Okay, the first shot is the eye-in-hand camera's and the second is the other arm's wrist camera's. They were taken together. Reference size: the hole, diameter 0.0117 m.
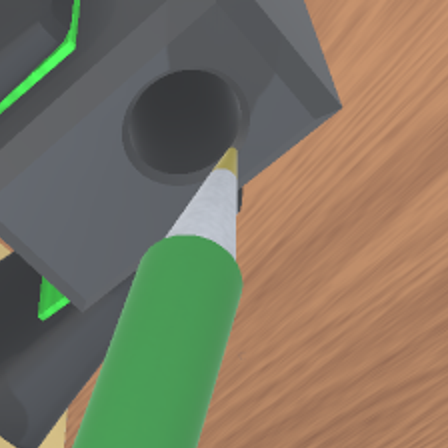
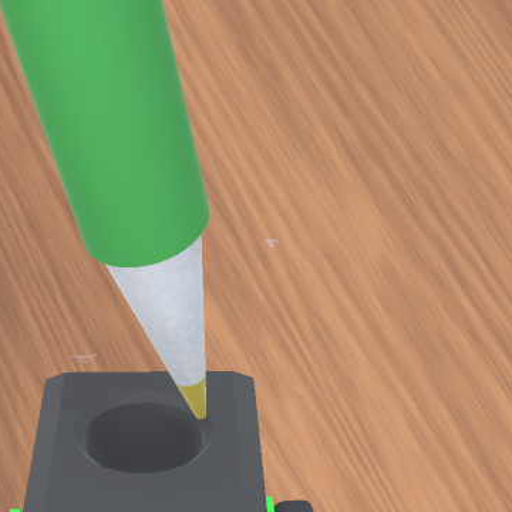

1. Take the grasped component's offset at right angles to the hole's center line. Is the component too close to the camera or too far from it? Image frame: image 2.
Too far
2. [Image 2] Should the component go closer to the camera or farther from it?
Closer
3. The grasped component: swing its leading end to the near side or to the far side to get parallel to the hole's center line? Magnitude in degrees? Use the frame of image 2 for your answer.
14 degrees to the near side
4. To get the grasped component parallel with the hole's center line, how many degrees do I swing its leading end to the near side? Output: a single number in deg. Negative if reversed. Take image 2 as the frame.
14
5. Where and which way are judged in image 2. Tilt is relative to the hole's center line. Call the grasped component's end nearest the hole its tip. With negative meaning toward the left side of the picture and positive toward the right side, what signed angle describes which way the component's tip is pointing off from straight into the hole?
+12°
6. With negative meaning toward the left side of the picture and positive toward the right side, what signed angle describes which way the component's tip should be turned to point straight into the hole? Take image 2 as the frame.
-12°
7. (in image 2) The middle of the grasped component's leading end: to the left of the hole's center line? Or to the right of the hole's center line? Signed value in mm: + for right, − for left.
5
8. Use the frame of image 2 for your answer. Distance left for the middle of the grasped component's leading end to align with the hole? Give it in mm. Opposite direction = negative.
5
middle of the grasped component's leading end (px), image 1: x=232, y=151
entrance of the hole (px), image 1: x=185, y=127
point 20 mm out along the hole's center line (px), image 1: x=211, y=237
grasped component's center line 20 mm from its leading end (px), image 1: x=196, y=261
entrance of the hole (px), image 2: x=143, y=429
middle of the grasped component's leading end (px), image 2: x=201, y=415
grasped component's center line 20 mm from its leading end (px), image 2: x=154, y=255
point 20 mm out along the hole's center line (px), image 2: x=137, y=233
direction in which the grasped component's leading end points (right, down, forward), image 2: [0.23, 0.58, 0.78]
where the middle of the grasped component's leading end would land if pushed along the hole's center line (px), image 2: x=200, y=417
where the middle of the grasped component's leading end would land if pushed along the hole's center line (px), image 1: x=231, y=150
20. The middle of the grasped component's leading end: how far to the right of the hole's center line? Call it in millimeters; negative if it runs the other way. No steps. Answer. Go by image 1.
4
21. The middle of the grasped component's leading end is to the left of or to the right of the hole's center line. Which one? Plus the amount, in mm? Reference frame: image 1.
4 mm right
